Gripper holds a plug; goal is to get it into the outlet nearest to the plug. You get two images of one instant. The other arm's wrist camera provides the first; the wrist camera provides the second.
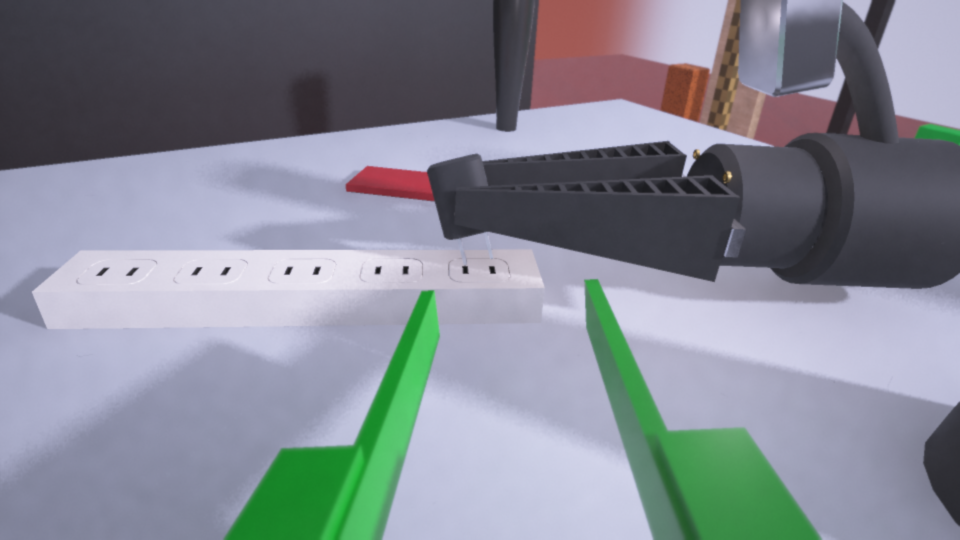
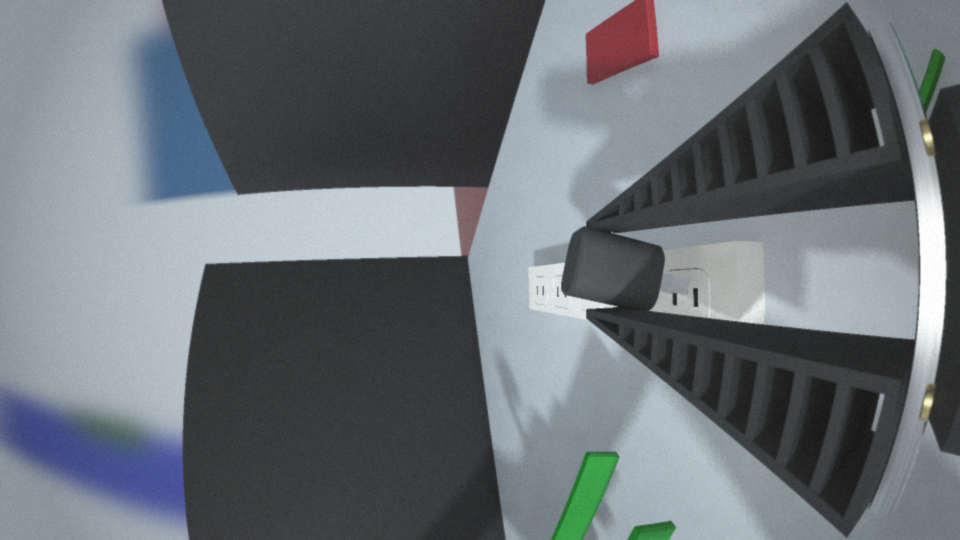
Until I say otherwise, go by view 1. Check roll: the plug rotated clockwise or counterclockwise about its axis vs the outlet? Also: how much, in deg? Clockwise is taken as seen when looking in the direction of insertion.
2 deg clockwise

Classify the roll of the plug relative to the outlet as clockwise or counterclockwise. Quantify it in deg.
2 deg clockwise

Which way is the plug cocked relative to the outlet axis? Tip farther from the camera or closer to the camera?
Closer

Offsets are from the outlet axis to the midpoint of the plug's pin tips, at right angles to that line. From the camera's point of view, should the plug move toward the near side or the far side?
Toward the near side.

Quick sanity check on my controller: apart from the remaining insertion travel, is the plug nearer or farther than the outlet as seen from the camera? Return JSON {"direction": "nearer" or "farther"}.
{"direction": "farther"}
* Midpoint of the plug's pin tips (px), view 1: (478, 260)
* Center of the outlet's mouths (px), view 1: (478, 269)
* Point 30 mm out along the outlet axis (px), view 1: (481, 211)
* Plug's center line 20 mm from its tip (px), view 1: (468, 220)
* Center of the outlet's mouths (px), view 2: (684, 297)
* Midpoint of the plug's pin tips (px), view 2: (680, 287)
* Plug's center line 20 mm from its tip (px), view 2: (638, 276)
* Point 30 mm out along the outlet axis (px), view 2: (628, 302)
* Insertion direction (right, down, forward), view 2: [0.98, -0.03, 0.21]
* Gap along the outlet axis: 2.6 mm
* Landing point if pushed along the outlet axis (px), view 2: (684, 286)
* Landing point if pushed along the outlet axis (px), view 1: (478, 265)

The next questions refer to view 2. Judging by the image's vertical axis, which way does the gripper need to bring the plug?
Down

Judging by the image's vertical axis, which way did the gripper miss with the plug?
Up
